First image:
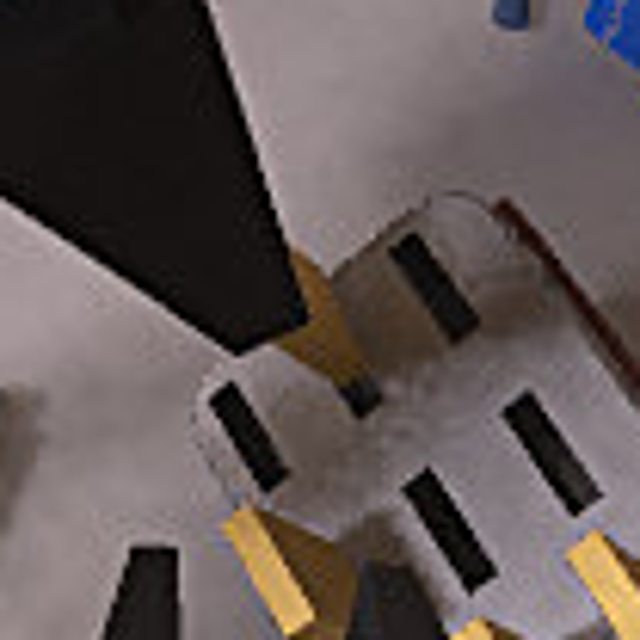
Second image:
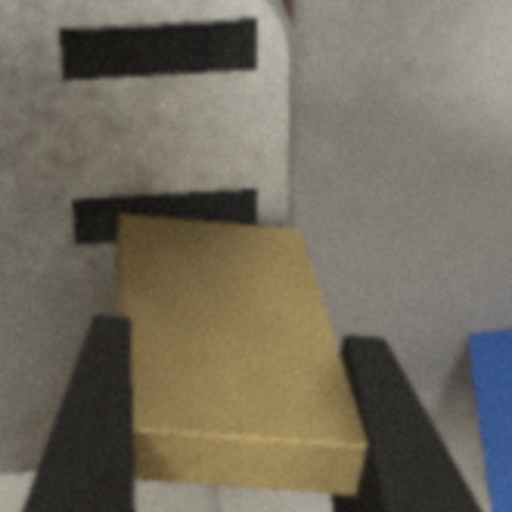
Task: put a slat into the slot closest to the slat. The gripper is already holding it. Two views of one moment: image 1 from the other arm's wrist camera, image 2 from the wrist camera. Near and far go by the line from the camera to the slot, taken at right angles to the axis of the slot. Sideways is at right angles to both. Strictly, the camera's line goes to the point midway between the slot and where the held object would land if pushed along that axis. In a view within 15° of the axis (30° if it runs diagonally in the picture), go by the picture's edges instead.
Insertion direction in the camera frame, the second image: [-0.03, -0.54, 0.84]
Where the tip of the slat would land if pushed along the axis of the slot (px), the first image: (337,332)
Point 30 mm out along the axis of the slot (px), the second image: (177,320)
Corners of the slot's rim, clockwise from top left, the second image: (71,198), (257,188), (257,235), (74,245)
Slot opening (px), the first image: (339,362)
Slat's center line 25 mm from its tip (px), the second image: (223,330)
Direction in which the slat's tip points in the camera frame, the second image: [-0.03, -0.54, 0.84]
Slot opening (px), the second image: (165,217)
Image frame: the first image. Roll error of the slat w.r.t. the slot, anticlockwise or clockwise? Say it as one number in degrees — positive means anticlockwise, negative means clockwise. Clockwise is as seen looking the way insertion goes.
-9
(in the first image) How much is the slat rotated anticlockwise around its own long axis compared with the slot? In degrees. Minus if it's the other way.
-9
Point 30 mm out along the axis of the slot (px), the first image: (265,311)
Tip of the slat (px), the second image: (207,242)
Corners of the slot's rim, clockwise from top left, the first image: (295,326), (322,304), (386,399), (357,422)
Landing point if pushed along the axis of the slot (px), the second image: (206,234)
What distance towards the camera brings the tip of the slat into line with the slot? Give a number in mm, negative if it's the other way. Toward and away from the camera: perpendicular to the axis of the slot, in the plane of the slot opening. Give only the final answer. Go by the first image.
4.2
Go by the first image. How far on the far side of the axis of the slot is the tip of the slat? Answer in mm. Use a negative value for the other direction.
4.2
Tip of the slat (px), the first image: (331,327)
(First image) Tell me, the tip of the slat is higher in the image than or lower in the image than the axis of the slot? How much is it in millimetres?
4.4 mm higher
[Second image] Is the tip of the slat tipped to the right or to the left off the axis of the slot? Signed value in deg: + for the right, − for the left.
0
